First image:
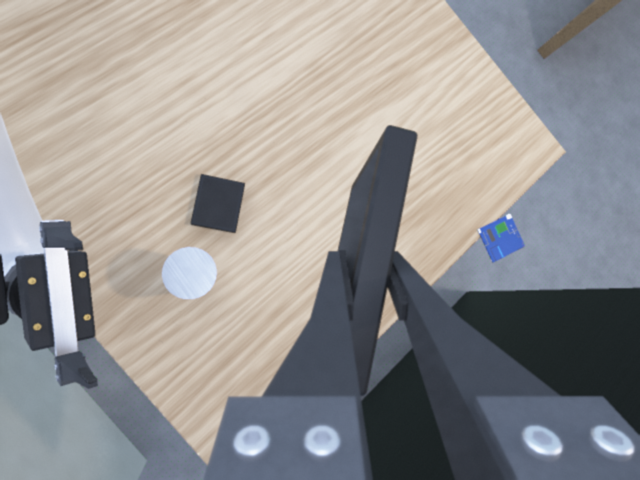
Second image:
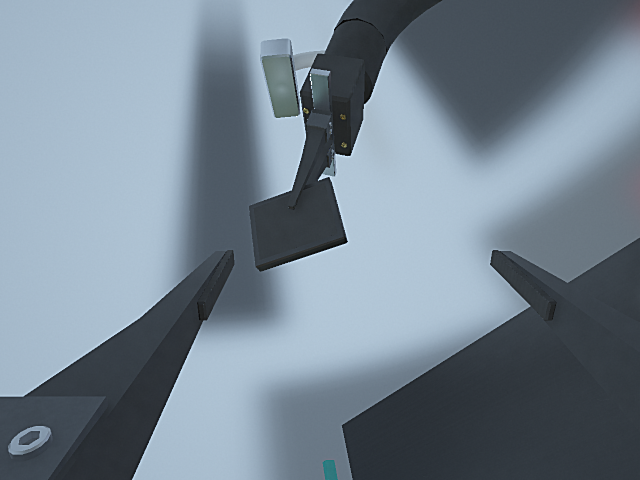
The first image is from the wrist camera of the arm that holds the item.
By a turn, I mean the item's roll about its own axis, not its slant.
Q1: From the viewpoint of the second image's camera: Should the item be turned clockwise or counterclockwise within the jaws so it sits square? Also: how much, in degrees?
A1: clockwise, 13 deg
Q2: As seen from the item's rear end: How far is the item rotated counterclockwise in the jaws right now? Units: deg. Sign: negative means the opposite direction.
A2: -13
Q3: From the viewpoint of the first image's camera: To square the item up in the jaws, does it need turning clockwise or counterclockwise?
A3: counterclockwise
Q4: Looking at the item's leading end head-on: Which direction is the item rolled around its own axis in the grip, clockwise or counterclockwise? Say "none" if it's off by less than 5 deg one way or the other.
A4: counterclockwise
